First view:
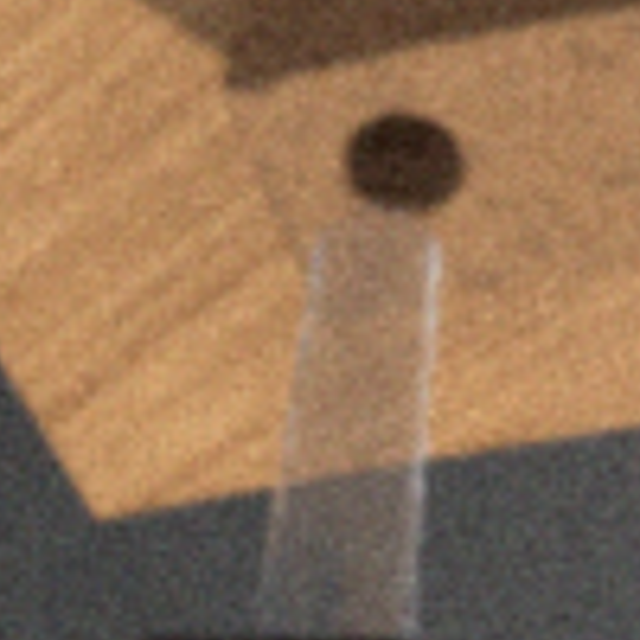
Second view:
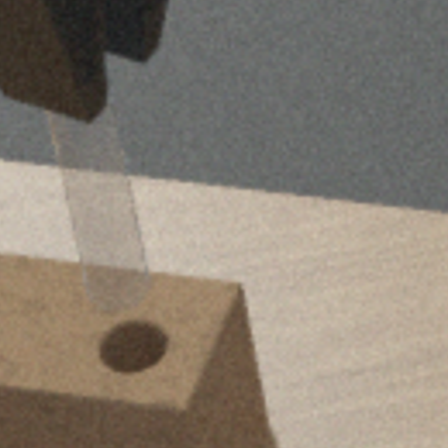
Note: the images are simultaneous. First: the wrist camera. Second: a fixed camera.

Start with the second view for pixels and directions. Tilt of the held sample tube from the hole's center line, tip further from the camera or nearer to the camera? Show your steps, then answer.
If it were straight, the held sample tube would be seen about 46° from end-on
It's seen about 44° from end-on
Its rear end leans 46 - 44 = 2° nearer to the camera, so its tip points further from the camera
So: Further
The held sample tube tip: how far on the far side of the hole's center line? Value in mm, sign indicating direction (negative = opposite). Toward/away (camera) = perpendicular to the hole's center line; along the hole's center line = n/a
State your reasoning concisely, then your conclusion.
The second view: tip at [119, 290], hole at [133, 346]
The first view: tip at [377, 250], hole at [401, 165]
Let g be the gap along the axis, d the offset away from the second view's camera, and s the offset to the right in the second view
s ≈ -0.2 mm
In the second view it looks 8.4 mm out along the axis: 0.71 g + 0.7 d = 8.4
In the first view it looks -1.4 mm across the axis (right is positive): 0.72 d - 0.69 s = -1.4
Solving: g = 13.9 mm, d = -2.1 mm
So: -2.1
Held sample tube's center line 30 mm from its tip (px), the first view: [344, 531]
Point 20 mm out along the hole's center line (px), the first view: [392, 317]
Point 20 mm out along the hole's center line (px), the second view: [112, 251]
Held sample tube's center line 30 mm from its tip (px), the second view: [89, 147]
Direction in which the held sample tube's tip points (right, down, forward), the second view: [0.07, 0.76, 0.65]
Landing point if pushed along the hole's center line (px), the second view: [134, 356]
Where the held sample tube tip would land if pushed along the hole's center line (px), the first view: [385, 148]
